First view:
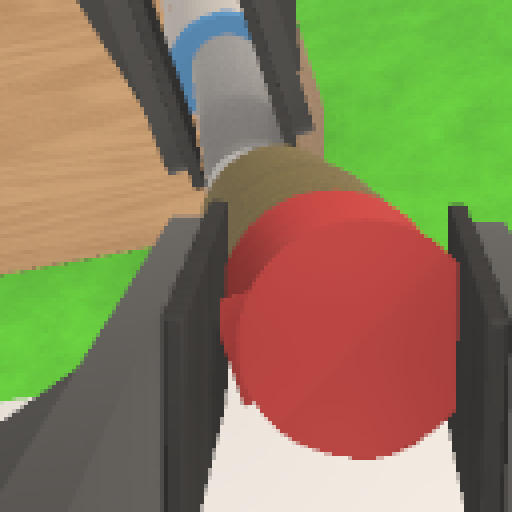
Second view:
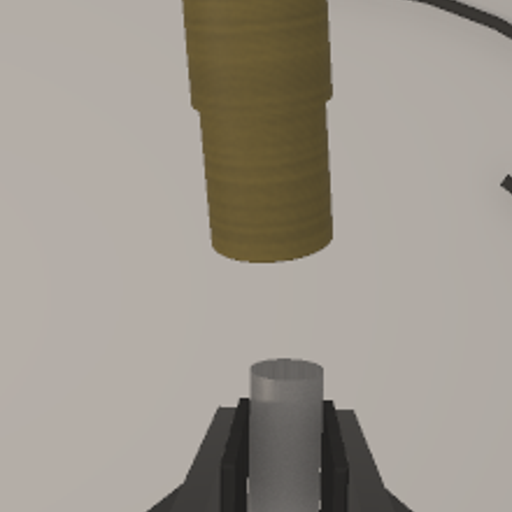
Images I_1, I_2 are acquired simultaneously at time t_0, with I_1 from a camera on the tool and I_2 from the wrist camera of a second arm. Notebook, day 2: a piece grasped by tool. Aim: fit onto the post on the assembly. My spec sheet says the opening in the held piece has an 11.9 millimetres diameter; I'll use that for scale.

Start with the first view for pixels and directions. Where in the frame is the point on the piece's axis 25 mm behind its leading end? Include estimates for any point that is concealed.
(306, 262)
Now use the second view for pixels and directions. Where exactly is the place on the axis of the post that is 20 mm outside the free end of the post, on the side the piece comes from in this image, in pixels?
(290, 236)
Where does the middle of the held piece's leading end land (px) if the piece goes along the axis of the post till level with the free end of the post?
(269, 375)
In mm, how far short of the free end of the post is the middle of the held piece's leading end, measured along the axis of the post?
20.0 mm
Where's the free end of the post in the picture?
(287, 369)
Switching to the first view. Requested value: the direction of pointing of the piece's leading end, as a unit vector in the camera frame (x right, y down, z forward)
[-0.15, 0.01, 0.99]
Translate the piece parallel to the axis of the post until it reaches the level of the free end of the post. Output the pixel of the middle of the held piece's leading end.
(264, 162)
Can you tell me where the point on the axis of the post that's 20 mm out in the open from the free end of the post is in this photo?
(264, 251)
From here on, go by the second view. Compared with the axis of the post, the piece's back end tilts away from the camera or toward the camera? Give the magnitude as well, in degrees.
toward, 11°
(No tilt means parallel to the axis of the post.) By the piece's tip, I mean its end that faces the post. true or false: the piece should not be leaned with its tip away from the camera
true
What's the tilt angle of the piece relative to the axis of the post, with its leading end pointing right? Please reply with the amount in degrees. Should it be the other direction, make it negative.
5
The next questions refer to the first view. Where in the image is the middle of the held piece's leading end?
(278, 220)
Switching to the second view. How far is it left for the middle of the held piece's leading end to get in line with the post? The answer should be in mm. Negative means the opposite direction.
-2.5
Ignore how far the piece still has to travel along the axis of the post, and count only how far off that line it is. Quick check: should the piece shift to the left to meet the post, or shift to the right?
It should shift to the right.
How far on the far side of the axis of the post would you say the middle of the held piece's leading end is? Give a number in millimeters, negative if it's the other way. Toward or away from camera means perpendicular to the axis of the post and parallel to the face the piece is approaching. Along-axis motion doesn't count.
-3.1
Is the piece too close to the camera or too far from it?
Too close
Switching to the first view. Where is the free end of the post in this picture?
(252, 190)
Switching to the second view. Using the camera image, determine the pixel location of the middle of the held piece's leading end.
(272, 240)
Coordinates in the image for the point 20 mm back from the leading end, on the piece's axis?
(262, 102)
